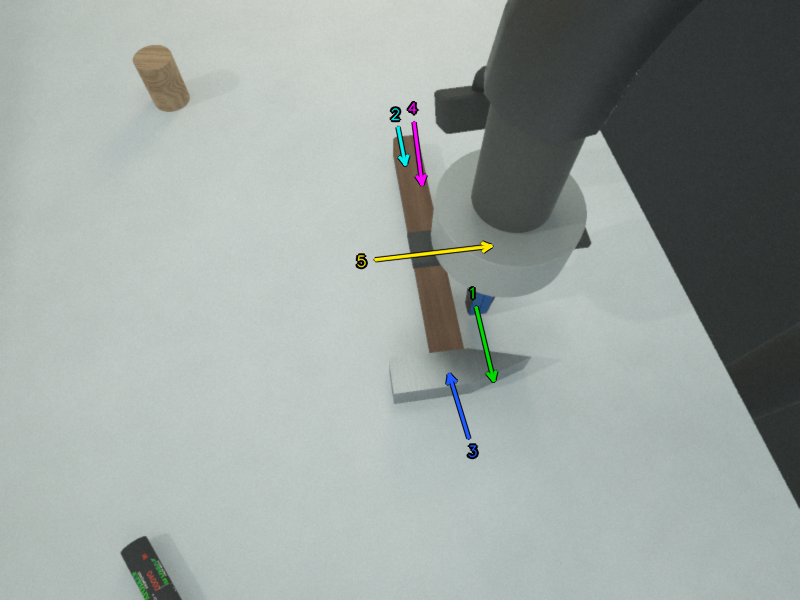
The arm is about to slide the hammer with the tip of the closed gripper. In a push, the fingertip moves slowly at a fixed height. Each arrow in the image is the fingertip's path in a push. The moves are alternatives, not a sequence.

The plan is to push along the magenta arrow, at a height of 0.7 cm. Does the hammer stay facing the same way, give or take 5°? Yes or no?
Yes

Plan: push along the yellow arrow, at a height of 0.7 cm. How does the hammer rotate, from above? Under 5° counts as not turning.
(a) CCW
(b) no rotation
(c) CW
c

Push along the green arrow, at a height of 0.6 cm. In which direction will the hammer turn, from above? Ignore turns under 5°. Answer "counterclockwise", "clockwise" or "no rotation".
clockwise
